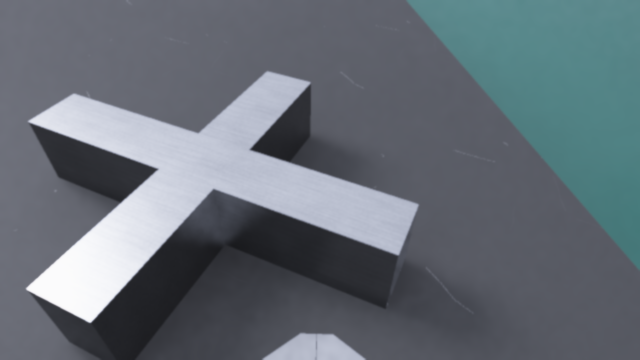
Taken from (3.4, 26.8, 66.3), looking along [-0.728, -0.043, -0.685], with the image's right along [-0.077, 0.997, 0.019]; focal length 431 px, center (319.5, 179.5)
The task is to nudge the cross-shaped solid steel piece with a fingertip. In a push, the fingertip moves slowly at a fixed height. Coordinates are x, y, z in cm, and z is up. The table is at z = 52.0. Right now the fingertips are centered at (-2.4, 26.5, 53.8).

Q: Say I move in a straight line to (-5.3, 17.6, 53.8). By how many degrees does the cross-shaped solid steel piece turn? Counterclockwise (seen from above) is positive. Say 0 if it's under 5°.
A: -28
